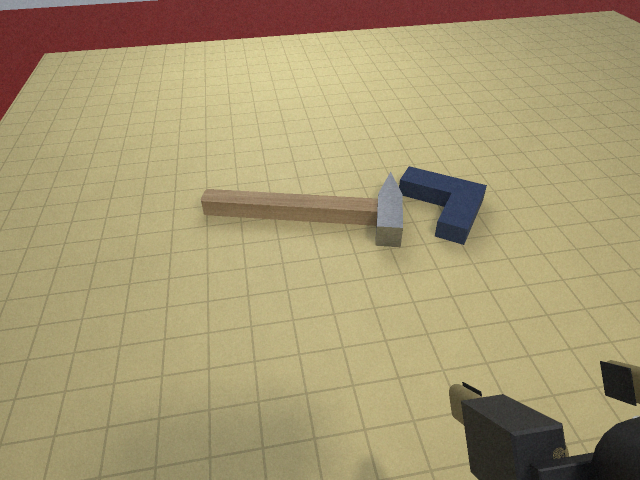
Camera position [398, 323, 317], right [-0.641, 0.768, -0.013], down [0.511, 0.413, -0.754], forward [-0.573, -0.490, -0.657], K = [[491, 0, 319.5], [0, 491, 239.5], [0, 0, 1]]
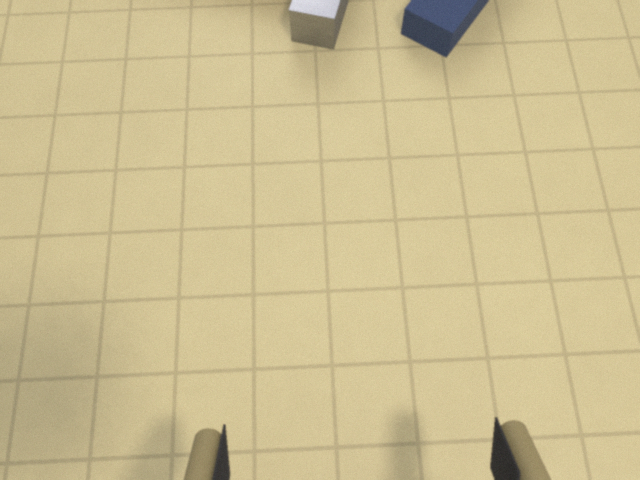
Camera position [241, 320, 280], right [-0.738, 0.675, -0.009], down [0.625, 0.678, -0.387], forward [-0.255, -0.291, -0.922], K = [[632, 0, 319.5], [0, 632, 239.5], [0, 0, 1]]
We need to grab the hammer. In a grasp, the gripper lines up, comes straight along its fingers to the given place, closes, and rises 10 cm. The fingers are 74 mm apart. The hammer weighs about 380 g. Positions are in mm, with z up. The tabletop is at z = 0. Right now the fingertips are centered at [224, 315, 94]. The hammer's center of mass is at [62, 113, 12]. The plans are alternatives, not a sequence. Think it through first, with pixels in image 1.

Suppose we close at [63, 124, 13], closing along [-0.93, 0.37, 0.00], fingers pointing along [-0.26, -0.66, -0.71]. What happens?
Open fingertips: [355, 227] and [416, 204]
Their height above the table: 13 mm
Way in: clear.
The fingers overlap it by 24 mm from their tips.
Width at the pads: 46 mm
Once gripped, the pads press on it head-on.
Weight: about 380 g
Center of mass: [377, 211]
The pads can hold that.
Answer: It's held firmly, and lifts cleanly.

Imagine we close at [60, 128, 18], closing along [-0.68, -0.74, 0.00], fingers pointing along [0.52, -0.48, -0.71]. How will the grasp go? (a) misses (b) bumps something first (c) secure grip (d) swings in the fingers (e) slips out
Open fingertips: [384, 190] and [402, 235]
Their height above the table: 18 mm
Way in: a finger hits the hammer at [397, 184].
Answer: b
